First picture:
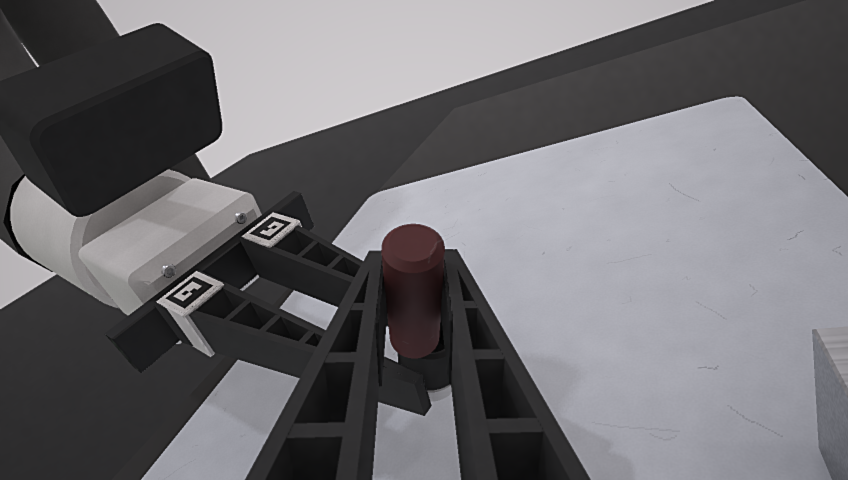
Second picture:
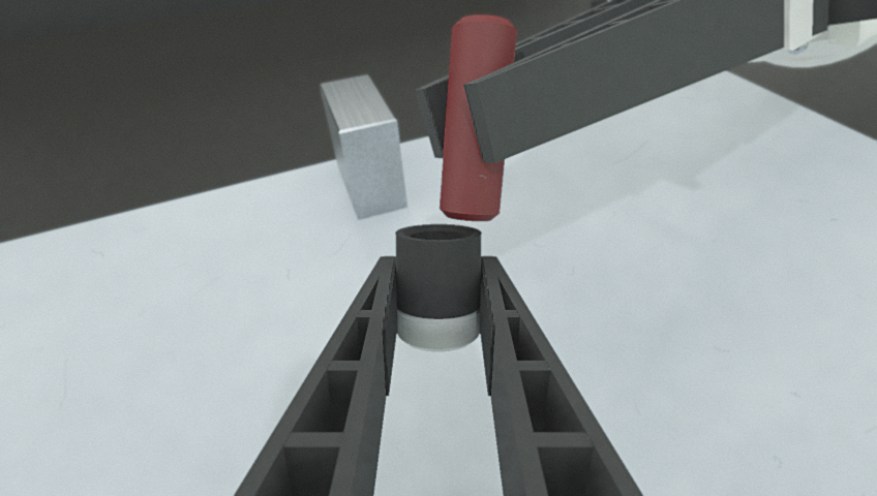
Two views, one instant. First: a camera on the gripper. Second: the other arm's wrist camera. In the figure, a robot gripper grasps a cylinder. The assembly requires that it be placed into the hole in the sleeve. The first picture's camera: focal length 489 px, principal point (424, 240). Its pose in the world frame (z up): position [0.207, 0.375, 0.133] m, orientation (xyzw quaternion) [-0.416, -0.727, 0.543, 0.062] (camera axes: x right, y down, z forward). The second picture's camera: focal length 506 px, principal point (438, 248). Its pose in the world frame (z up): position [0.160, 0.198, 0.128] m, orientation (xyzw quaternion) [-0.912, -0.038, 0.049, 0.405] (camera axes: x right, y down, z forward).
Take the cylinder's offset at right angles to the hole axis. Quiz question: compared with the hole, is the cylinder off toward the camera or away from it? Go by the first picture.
Toward it
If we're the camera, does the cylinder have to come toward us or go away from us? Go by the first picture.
away from us
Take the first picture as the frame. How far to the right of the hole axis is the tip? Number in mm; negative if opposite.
-4
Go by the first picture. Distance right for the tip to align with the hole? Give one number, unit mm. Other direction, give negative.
4
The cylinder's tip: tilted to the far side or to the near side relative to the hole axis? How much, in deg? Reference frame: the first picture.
Far side, 5°
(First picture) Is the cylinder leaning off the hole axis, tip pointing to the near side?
No
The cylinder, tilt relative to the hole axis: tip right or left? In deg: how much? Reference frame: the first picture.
0°
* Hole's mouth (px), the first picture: (430, 329)
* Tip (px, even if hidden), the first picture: (414, 338)
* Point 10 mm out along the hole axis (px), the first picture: (430, 307)
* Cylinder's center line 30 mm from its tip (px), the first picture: (413, 269)
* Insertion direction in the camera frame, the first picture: [0.00, 0.71, 0.70]
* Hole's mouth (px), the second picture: (438, 232)
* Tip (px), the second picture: (468, 218)
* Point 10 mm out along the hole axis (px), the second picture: (438, 185)
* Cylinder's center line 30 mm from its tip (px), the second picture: (481, 69)
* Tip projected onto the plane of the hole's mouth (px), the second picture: (468, 232)
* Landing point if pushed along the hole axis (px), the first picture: (414, 345)
